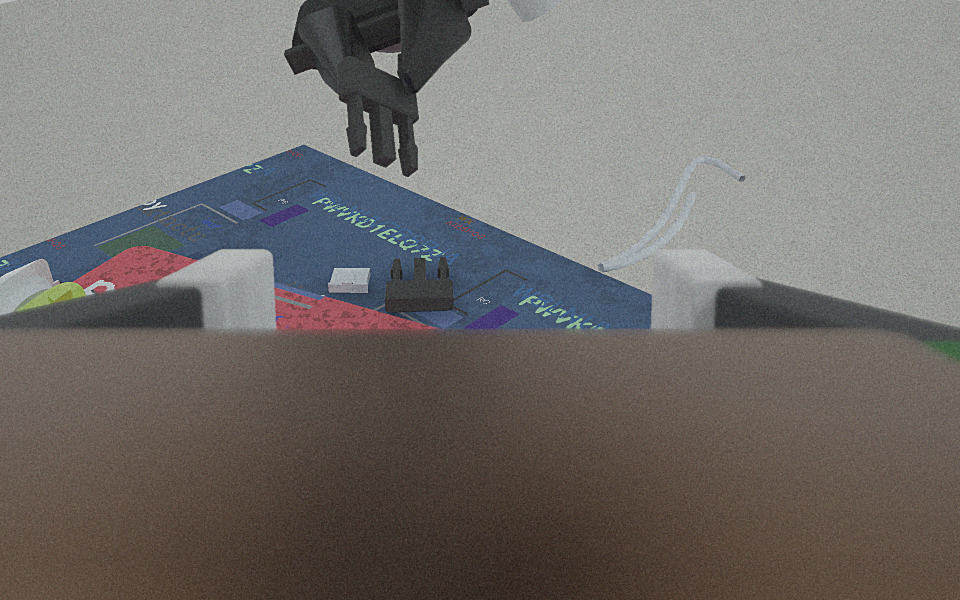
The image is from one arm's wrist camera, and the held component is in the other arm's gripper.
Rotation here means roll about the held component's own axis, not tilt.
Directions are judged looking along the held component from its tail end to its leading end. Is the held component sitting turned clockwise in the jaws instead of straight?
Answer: Yes
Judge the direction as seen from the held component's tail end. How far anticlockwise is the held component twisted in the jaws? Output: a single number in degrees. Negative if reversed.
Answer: -31
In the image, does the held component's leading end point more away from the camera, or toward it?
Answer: Toward
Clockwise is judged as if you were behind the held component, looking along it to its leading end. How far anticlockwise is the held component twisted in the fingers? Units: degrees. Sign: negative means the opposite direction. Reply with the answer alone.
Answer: -31
